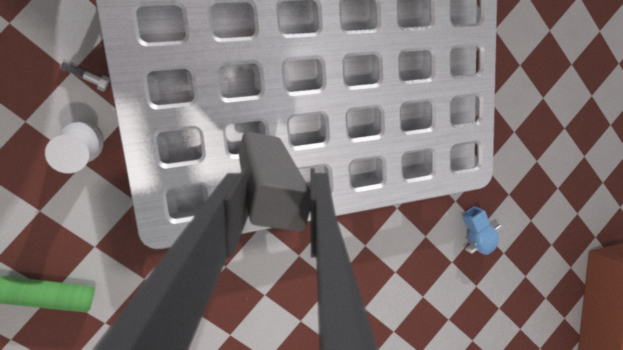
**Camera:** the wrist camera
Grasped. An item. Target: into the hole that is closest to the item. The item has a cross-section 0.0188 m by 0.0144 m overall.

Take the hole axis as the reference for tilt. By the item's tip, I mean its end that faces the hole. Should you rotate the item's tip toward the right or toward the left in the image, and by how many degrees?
Toward the left, 7°
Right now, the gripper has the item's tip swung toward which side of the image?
Right
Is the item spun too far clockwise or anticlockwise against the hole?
clockwise
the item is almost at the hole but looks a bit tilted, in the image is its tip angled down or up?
its tip is angled up.
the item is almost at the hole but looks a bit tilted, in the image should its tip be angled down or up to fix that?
its tip should be angled down.
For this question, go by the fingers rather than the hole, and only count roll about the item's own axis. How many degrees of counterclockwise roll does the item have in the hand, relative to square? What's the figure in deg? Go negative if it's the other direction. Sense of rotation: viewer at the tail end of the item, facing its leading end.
-13
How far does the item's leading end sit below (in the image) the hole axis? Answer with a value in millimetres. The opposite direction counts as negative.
+2.8
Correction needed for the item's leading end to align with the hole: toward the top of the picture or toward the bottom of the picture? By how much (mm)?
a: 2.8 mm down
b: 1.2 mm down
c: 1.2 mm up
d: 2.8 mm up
d
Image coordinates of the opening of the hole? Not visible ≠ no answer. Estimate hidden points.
[247, 138]
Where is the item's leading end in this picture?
[260, 148]
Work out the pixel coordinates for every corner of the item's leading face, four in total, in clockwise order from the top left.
[244, 131], [281, 138], [275, 164], [239, 158]
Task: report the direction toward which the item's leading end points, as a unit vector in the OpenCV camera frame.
[-0.20, -0.30, 0.93]
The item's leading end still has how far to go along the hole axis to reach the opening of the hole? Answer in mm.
Can't tell exactly when looking along the axis: about 3 to 26 mm. A look from the side would settle it.
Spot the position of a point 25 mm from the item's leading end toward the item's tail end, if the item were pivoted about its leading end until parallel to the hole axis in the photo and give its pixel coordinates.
[272, 157]
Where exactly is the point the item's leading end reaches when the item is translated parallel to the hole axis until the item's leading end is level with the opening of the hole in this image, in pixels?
[253, 143]
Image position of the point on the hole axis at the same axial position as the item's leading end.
[253, 142]
